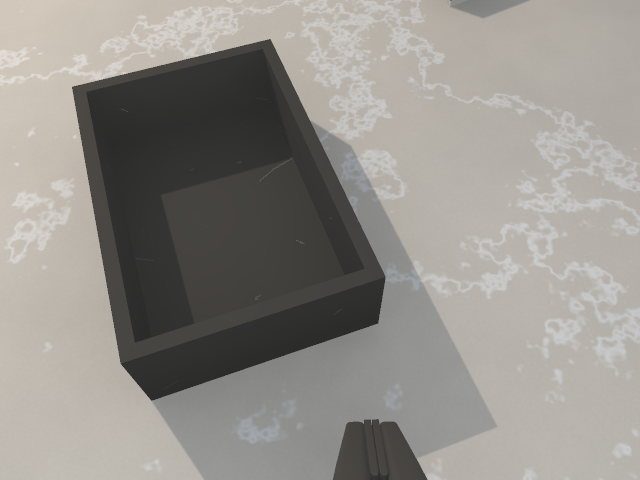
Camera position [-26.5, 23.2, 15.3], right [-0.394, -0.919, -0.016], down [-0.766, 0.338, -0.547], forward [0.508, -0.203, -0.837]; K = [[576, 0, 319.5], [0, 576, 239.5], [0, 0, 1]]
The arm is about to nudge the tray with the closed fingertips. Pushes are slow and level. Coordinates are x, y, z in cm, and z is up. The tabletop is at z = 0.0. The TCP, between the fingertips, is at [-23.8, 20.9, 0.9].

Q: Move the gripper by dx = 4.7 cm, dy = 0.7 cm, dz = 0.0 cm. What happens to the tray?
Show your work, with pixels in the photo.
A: The push goes from [371, 451] to [274, 300].
In the photo, it goes mostly up.
The center of mass is at [219, 206].
The push's line passes through the center of mass.
Pushing up, through the center of mass, slides it with almost no turn.
Answer: It slides along with almost no turn.
